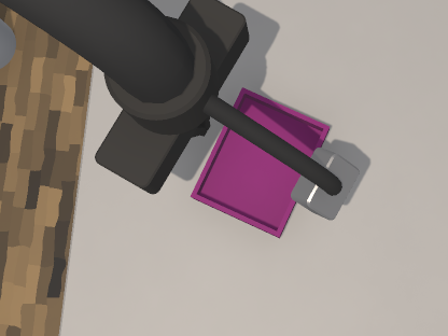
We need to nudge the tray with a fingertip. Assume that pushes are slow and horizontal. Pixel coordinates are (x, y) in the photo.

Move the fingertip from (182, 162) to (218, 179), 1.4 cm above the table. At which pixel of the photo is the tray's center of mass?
(261, 163)

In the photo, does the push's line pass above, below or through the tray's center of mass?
Below it

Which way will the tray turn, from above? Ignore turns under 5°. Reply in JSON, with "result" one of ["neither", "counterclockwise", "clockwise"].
{"result": "counterclockwise"}
